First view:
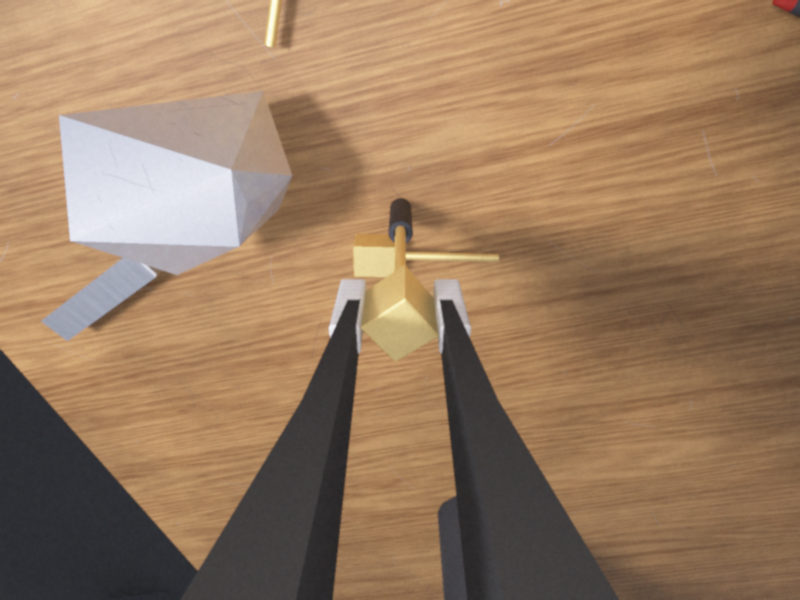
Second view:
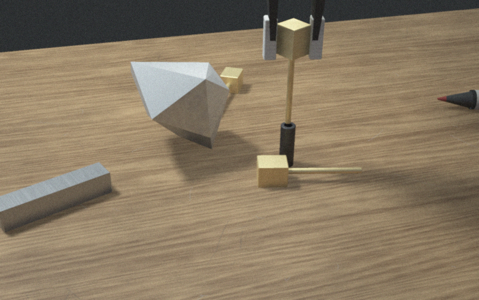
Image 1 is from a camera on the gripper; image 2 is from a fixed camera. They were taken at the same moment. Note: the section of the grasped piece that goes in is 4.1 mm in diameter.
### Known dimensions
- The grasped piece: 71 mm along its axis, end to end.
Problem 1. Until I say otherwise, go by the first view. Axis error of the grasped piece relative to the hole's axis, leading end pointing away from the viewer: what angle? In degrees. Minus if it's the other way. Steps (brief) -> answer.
Leading end at (400, 230)
50 mm back along its center line: (400, 293)
If it were straight, that would be at (400, 289)
The difference has a component of 3.5 px away from the viewer
At about 2.71 px/mm, that's 3.5 / 2.71 = 1.3 mm
Its back end leans asin(1.3 / 50) = 1° that way, so its leading end points toward the viewer
=> -1
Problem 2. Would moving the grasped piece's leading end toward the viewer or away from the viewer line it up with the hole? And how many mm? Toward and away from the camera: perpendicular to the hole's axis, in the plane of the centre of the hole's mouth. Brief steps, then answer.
The first view: leading end at (400, 230), hole at (400, 233)
The second view: leading end at (287, 122), hole at (288, 124)
Let g be the gap along the axis, d the offset away from the first view's camera, and s the offset to the right in the first view
s ≈ -0.2 mm
In the first view it looks -1.2 mm out along the axis: 0.38 g + 0.93 d = -1.2
In the second view it looks 1.8 mm out along the axis: 0.88 g - 0.47 d + 0.08 s = 1.8
Solving: g = 1.1 mm, d = -1.8 mm
=> away, 1.8 mm
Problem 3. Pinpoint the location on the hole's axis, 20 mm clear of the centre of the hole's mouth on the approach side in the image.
(400, 253)
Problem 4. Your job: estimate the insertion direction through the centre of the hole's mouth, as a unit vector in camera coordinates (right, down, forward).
[0.00, -0.52, 0.86]
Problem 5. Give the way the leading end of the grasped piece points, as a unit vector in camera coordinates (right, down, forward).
[0.00, -0.54, 0.84]
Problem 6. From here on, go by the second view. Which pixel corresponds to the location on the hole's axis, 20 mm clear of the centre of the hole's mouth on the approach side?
(289, 98)
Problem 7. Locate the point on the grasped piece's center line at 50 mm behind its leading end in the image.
(291, 55)
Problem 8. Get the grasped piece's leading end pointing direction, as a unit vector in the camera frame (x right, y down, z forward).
[-0.01, 0.84, 0.54]
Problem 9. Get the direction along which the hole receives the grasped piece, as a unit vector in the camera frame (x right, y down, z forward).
[-0.01, 0.85, 0.52]
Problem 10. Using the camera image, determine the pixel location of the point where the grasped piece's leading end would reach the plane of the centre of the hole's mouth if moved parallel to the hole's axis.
(287, 123)
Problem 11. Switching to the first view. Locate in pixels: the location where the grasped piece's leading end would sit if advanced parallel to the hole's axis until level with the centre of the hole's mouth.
(400, 229)
